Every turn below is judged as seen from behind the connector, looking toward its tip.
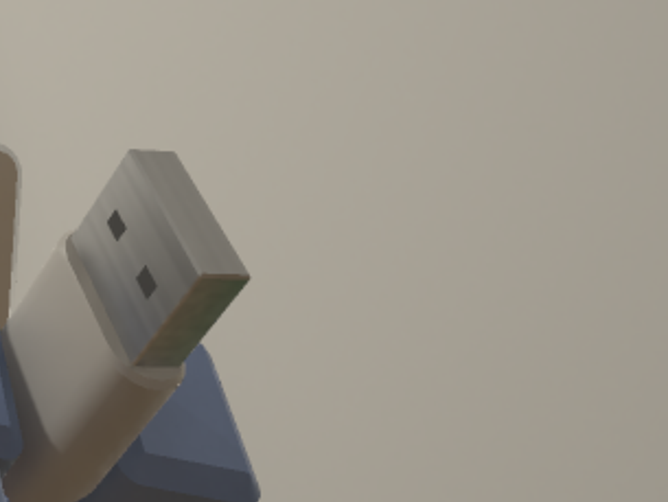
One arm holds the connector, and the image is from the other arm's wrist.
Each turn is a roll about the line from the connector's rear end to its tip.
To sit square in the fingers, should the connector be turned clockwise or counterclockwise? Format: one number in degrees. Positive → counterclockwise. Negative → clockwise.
11
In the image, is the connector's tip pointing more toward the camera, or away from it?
toward
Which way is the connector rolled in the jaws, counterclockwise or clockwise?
clockwise
